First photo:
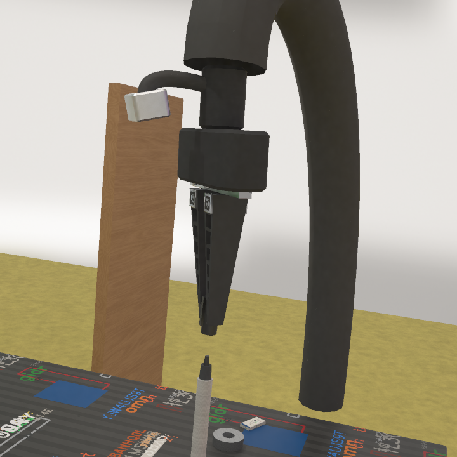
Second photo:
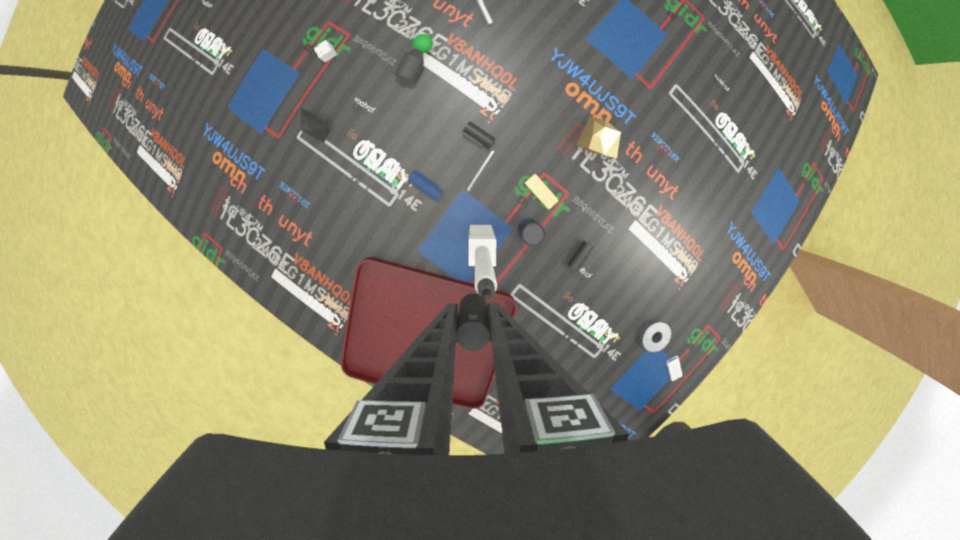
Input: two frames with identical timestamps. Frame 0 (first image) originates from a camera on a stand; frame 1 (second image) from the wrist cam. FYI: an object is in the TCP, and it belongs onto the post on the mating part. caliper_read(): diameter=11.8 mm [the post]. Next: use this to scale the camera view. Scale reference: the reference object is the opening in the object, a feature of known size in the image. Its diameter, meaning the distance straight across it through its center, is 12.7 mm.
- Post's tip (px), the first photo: (207, 355)
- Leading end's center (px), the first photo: (208, 333)
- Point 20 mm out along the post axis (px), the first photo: (208, 335)
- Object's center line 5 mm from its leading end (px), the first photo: (209, 328)
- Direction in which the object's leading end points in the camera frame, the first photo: [-0.12, 0.98, 0.15]
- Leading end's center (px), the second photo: (473, 306)
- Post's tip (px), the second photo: (487, 297)
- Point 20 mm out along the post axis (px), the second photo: (488, 308)
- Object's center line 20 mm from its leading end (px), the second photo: (473, 321)
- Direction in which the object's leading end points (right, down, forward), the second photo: [-0.01, -0.29, 0.96]
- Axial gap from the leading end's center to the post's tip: 25.6 mm
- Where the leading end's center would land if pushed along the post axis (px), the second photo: (473, 291)
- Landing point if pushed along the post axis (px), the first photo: (206, 359)
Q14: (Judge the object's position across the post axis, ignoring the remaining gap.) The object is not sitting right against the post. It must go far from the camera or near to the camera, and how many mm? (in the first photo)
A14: Far from the camera, by 9.2 mm.
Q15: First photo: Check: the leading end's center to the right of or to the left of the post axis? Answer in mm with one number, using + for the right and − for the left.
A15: -0.5
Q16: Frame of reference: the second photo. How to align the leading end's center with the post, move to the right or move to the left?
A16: Right
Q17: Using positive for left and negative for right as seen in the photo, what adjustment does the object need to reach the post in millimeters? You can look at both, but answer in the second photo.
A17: -8.2 mm
